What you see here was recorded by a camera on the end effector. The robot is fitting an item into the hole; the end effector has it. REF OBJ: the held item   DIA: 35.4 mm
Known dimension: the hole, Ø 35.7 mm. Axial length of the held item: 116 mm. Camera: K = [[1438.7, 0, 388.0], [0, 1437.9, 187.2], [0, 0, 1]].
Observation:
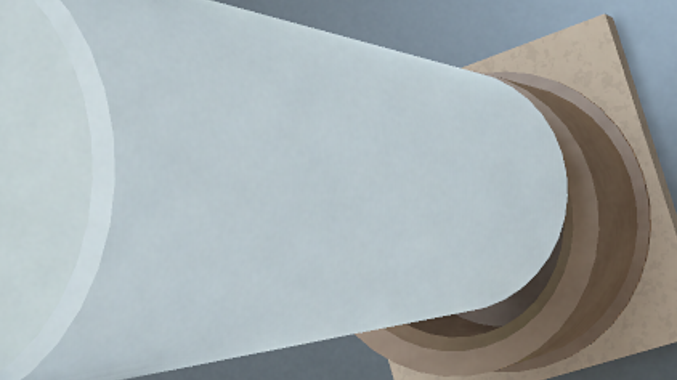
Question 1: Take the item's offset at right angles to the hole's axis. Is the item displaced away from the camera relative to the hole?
No
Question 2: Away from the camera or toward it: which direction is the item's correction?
Away from the camera.
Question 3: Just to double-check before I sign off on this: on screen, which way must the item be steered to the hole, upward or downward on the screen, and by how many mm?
Downward, 4.8 mm
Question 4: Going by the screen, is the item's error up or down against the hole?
The error is up on the screen.
